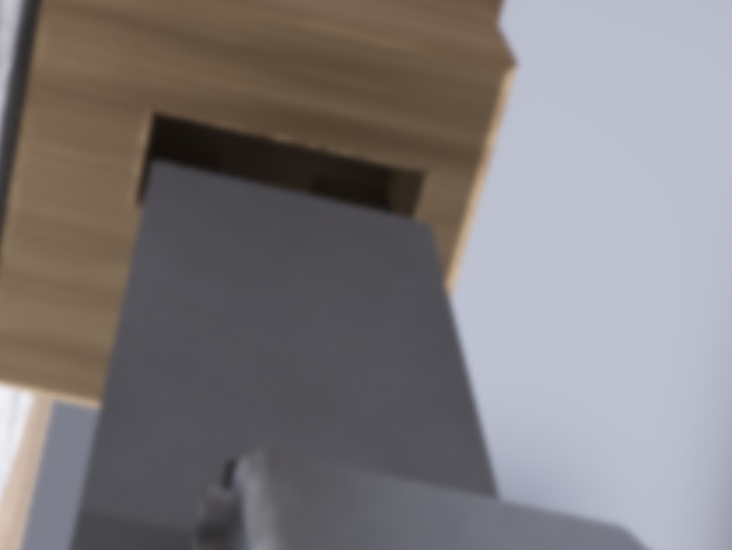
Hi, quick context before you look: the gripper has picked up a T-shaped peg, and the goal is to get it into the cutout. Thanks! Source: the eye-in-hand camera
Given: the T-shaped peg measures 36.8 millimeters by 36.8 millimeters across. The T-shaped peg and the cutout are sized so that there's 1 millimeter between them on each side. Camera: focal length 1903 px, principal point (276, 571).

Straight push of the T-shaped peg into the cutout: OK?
Yes. It's lined up and straight, so slide it straight in.

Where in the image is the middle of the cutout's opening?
(259, 275)

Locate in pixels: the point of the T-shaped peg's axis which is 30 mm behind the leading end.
(260, 410)

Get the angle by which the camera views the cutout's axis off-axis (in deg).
18.7°

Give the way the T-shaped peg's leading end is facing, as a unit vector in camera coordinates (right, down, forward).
[0.00, -0.46, 0.89]

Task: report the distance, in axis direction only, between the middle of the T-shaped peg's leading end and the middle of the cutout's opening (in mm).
19 mm

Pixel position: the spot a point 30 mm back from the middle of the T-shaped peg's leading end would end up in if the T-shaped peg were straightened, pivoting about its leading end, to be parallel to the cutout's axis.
(259, 411)

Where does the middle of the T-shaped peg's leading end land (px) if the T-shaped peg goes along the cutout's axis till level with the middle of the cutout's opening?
(262, 278)

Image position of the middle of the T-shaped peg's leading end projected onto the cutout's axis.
(258, 321)
